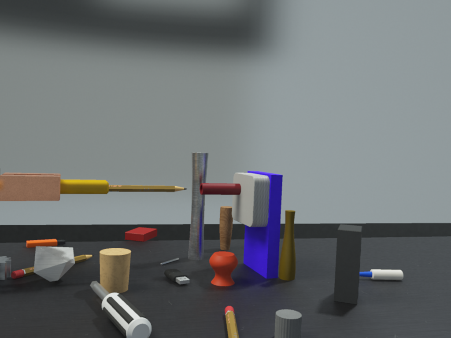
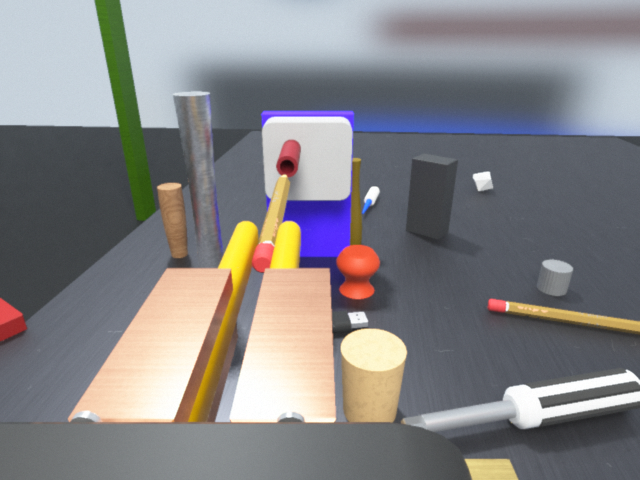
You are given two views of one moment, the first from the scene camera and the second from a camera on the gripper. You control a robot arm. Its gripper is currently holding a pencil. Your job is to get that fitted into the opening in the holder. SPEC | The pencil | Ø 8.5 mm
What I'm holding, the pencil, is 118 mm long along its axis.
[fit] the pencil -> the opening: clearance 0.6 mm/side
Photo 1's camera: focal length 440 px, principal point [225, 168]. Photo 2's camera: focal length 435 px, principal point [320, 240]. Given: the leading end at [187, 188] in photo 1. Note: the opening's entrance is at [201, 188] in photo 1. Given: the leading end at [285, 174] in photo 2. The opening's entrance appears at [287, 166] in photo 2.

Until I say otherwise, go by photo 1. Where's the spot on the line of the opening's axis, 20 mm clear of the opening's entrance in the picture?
[185, 188]
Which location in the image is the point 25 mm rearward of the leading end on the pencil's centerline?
[167, 188]
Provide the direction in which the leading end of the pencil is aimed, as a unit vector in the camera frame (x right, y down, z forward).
[0.94, 0.02, 0.35]
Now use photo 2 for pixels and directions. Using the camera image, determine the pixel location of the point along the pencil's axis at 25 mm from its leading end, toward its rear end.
[282, 187]
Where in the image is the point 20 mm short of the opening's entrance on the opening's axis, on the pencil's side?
[284, 175]
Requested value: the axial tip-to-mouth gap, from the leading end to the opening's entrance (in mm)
18.4
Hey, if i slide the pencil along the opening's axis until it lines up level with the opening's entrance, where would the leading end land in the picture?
[287, 166]
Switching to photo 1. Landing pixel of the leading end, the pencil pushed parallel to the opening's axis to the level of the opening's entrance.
[201, 189]
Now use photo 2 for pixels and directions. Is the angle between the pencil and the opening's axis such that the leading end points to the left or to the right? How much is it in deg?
0°
